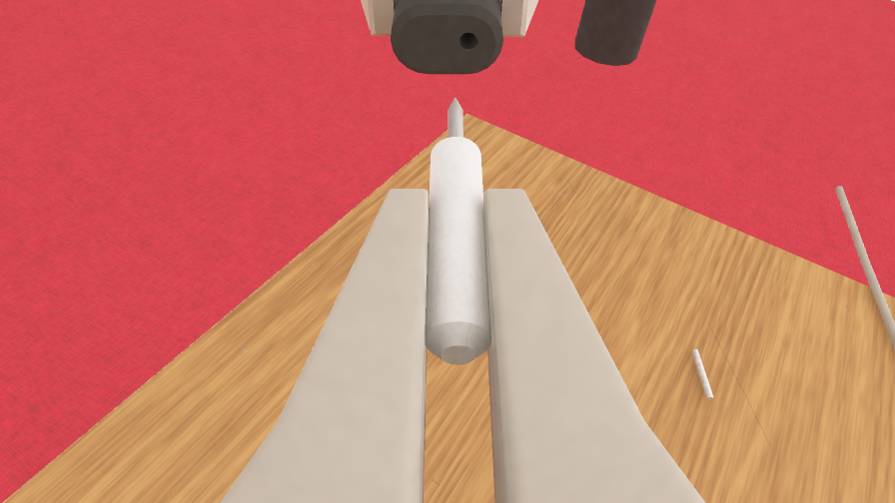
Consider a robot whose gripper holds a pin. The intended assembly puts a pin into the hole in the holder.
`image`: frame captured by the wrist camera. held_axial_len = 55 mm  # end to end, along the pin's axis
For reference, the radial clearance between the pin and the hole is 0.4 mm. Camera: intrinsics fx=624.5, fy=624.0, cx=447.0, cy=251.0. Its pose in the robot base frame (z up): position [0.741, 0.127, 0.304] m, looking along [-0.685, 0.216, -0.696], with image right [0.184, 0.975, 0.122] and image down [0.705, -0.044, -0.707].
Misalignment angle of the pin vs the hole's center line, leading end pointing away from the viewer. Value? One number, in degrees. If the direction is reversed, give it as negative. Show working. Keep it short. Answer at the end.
Leading end at [455, 98]
50 mm back along its center line: [457, 323]
If it were straight, that would be at [451, 314]
The difference has a component of 9.1 px away from the viewer
At about 5.12 px/mm, that's 9.1 / 5.12 = 1.8 mm
Its rear end leans asin(1.8 / 50) = 2° that way, so its leading end points toward the viewer
Answer: -2
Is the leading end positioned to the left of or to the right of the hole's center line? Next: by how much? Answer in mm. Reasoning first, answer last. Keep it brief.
Leading end at [455, 98], hole at [468, 41]
Gap along the axis ≈ 21.2 mm
Pushed straight in, it lands at [456, 43]
Its miss has a component of 12.3 px to the left
Scale that way ≈ 4.92 px/mm
Offset = 12.3 / 4.92 = 2.5 mm
Answer: Left, 2.5 mm
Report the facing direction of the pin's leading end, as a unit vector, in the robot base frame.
[-0.98, 0.18, 0.04]
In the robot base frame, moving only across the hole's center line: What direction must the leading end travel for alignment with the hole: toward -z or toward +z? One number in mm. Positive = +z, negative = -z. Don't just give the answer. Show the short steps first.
Move to the right ≈ 2.5 mm, along [0.20, 0.97, 0.14]
Move away from the viewer ≈ -0.3 mm, along [0.02, 0.14, -0.99]
z: 2.5 × 0.14 + -0.3 × -0.99 = 0.6 mm
Answer: 0.6
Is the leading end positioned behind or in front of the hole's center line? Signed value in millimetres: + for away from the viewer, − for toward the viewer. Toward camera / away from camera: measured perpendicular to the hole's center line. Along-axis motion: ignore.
0.3
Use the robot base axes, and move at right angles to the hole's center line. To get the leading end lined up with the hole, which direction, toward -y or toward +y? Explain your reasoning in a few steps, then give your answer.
Move to the right ≈ 2.5 mm, along [0.20, 0.97, 0.14]
Move away from the viewer ≈ -0.3 mm, along [0.02, 0.14, -0.99]
y: 2.5 × 0.97 + -0.3 × 0.14 = 2.4 mm
Answer: +y
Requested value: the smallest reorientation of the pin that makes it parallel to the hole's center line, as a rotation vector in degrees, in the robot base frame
[0, -2, -1]
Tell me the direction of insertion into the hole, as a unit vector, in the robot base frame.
[-0.98, 0.20, 0.01]
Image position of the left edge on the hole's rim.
[459, 41]
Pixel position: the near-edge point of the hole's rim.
[468, 33]
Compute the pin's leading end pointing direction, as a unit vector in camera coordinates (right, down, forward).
[0.00, -0.73, 0.68]
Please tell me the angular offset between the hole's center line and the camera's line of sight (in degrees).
26°
